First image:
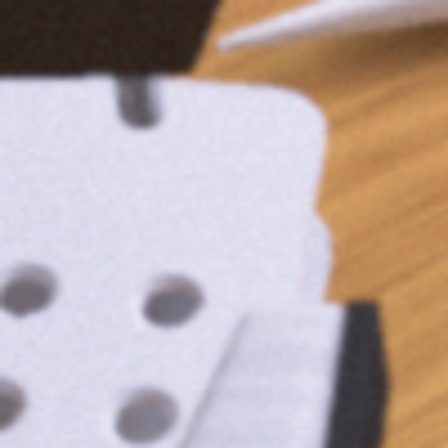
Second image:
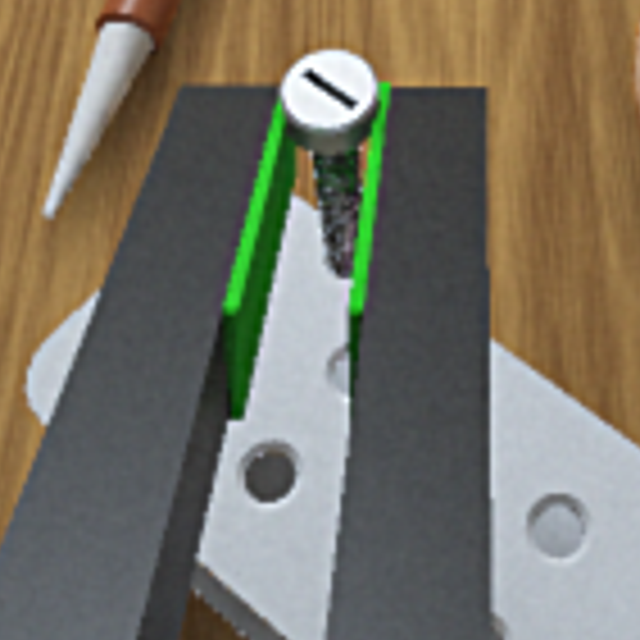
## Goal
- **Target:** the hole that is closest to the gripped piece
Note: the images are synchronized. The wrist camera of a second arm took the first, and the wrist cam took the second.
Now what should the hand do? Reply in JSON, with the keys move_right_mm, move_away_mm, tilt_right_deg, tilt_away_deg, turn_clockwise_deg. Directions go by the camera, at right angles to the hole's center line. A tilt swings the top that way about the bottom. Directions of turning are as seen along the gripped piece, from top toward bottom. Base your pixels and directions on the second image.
{"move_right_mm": -0.1, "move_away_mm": 0.0, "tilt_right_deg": 0, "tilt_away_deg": 0, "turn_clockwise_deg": 0}
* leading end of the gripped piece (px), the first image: (143, 114)
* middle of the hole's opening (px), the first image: (167, 301)
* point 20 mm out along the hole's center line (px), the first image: (154, 201)
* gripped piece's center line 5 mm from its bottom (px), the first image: (139, 85)
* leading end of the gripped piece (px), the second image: (346, 259)
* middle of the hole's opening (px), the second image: (357, 371)
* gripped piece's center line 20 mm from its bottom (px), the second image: (338, 182)
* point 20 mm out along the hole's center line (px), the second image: (351, 312)
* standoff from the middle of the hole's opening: 36 mm
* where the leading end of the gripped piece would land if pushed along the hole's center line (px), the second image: (358, 371)
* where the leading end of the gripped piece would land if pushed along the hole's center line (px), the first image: (168, 301)
